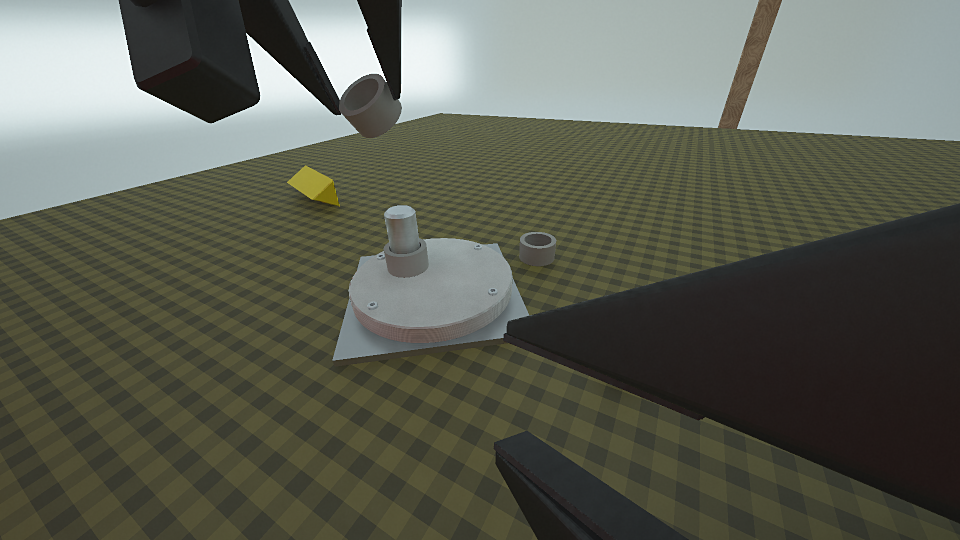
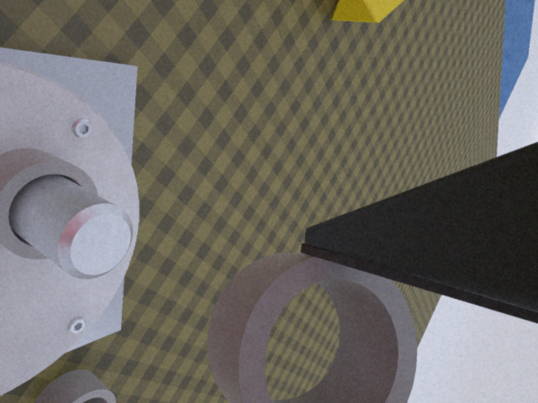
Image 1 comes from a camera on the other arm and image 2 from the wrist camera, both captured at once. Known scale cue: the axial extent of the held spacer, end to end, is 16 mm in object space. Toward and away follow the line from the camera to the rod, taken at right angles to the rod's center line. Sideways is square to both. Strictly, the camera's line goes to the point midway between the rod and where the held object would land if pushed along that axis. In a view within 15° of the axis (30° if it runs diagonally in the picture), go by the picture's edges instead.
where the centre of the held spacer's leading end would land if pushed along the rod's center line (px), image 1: (395, 208)
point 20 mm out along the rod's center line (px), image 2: (152, 277)
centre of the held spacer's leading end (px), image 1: (380, 118)

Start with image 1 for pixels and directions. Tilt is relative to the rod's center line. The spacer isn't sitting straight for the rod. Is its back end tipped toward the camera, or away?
Toward

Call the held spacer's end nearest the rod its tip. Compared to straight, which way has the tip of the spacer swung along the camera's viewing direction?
Away from the camera

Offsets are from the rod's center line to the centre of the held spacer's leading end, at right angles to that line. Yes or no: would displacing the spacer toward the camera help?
Yes
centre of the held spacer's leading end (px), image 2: (286, 335)
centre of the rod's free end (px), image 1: (399, 209)
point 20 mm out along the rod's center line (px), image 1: (394, 179)
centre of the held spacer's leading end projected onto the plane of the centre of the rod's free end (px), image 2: (114, 231)

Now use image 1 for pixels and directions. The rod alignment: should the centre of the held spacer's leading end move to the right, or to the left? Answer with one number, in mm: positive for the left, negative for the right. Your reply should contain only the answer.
-2.4

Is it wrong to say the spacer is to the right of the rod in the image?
Yes
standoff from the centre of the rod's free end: 54.0 mm
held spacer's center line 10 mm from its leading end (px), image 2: (314, 347)

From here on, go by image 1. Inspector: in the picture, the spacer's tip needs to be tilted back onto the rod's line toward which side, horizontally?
Left
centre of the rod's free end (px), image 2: (102, 244)
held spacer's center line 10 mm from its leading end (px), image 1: (368, 103)

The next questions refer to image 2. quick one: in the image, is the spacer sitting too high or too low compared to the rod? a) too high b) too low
a

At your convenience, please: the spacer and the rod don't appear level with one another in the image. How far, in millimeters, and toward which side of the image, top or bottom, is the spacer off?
Toward the top, 4.1 mm
